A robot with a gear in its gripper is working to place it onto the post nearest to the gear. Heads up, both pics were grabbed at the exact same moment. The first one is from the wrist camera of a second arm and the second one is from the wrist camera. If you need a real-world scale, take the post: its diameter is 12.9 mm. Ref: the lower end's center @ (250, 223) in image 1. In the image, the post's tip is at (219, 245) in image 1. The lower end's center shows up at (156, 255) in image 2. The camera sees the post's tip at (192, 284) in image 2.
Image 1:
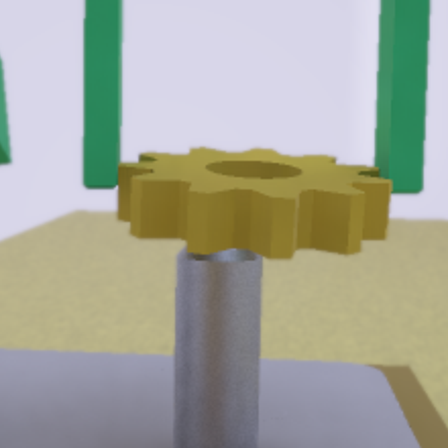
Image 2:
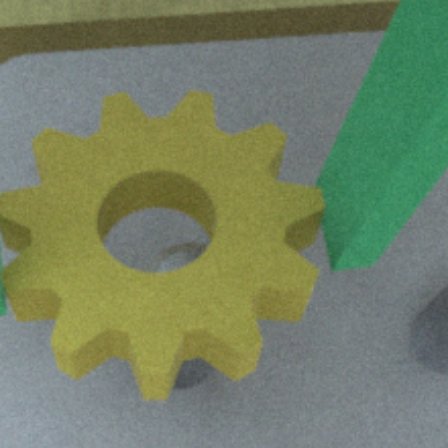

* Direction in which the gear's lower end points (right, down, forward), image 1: [-0.03, 0.97, 0.24]
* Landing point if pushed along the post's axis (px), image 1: (250, 248)

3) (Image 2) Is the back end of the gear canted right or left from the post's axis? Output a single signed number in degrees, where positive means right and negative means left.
-4

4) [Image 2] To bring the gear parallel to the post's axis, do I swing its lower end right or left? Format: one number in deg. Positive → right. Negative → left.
-4
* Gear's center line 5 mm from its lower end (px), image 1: (252, 190)
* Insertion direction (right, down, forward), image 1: [-0.01, 1.00, 0.10]
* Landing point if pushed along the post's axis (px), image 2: (155, 265)

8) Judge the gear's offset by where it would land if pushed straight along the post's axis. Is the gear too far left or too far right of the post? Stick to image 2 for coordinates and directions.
left

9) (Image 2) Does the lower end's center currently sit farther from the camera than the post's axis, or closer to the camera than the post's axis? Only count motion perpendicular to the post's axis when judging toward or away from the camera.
Farther

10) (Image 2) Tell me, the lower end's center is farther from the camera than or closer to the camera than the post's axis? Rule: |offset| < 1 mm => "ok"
Farther
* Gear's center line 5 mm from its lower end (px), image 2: (156, 234)

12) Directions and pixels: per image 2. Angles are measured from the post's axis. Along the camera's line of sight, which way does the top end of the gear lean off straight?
Away from the camera

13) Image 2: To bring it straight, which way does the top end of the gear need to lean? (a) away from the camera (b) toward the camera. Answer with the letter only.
b
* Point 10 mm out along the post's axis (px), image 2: (199, 254)
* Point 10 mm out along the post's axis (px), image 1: (220, 178)
